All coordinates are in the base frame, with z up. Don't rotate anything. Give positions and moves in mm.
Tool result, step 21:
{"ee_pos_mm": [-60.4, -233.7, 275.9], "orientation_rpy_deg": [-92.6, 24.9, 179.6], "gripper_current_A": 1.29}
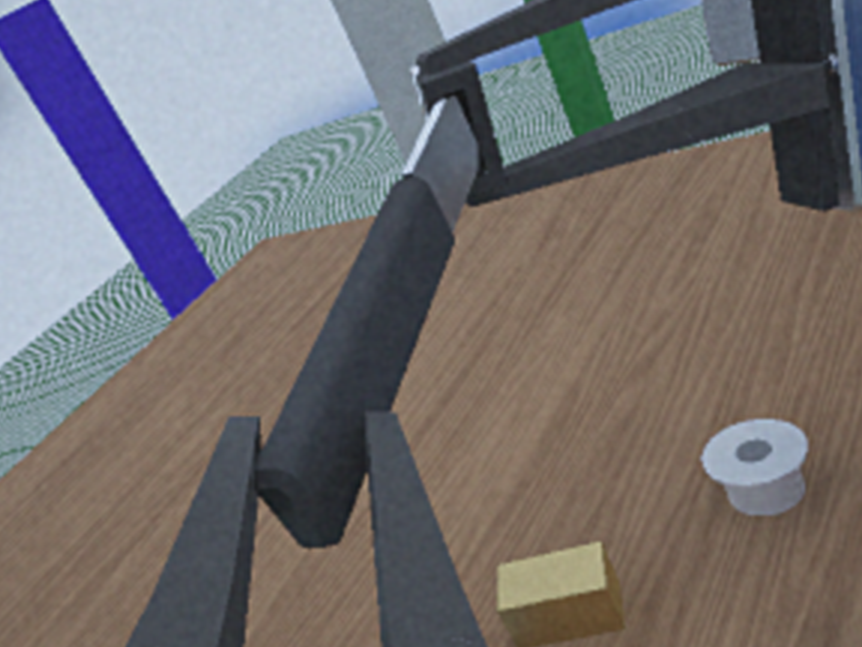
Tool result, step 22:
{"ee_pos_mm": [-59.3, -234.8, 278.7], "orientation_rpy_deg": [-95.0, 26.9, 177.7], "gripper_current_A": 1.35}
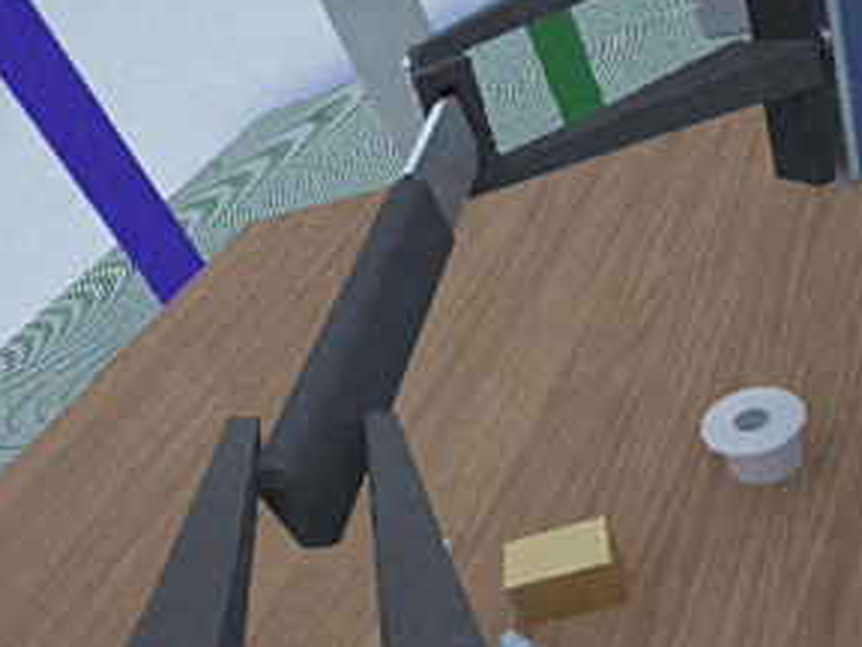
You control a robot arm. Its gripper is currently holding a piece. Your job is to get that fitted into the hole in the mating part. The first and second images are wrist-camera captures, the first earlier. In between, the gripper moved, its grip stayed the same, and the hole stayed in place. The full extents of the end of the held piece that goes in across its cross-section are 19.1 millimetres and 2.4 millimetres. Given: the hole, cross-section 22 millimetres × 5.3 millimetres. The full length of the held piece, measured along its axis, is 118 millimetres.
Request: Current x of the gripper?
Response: -59.3

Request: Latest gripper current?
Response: 1.35 A

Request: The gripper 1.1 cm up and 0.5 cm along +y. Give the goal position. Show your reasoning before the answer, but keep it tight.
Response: Now at [-59.3, -234.8, 278.7]
Move by [0.0, 5.0, 11.0]
x: -59.3 + 0.0 = -59.3
y: -234.8 + 5.0 = -229.8
z: 278.7 + 11.0 = 289.7
Answer: [-59.3, -229.8, 289.7]
